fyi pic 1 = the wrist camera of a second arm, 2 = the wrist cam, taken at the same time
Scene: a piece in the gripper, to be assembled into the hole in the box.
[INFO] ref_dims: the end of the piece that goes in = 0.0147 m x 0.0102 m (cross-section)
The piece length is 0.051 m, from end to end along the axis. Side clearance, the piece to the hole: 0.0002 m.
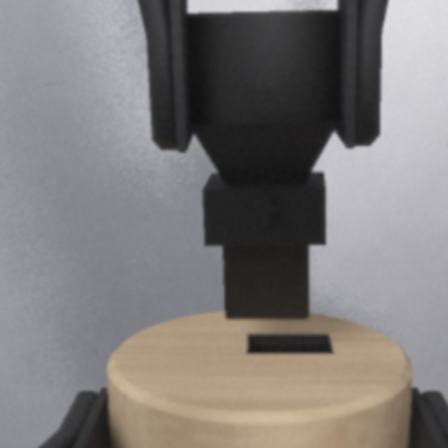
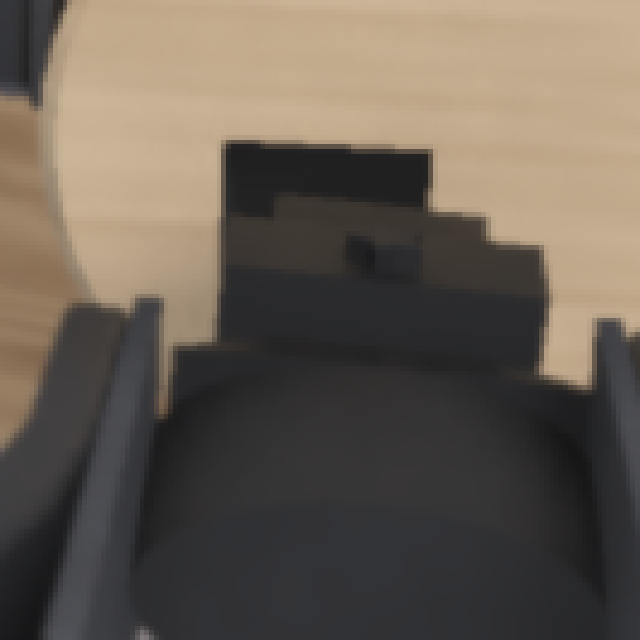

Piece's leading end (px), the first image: (268, 310)
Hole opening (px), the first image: (289, 343)
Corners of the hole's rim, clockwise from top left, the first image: (246, 333), (328, 333), (334, 354), (246, 354)
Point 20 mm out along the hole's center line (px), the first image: (290, 234)
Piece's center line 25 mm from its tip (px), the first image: (265, 172)
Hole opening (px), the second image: (325, 214)
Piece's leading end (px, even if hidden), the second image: (374, 270)
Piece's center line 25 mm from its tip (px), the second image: (372, 409)
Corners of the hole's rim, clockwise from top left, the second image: (222, 138), (434, 150), (426, 289), (218, 278)
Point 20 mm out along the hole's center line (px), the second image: (310, 321)
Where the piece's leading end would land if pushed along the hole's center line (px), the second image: (376, 241)
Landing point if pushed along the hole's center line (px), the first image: (267, 340)
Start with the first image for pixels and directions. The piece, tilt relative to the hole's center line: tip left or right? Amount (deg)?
1 deg right
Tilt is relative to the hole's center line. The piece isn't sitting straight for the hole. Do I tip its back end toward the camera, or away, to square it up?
Away
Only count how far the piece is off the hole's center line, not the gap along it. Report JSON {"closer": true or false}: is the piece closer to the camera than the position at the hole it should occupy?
{"closer": false}
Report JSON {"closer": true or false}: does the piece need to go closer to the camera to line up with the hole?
{"closer": true}
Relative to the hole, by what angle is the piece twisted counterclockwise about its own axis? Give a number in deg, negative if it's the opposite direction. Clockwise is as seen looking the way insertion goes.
-3
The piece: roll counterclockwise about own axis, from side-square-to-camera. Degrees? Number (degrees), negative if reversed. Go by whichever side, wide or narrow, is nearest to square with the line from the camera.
-2
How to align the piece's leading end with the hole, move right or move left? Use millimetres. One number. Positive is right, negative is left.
4
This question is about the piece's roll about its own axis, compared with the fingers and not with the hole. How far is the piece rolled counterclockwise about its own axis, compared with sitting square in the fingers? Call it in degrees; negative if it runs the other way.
-3
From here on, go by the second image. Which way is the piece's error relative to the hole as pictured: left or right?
Right
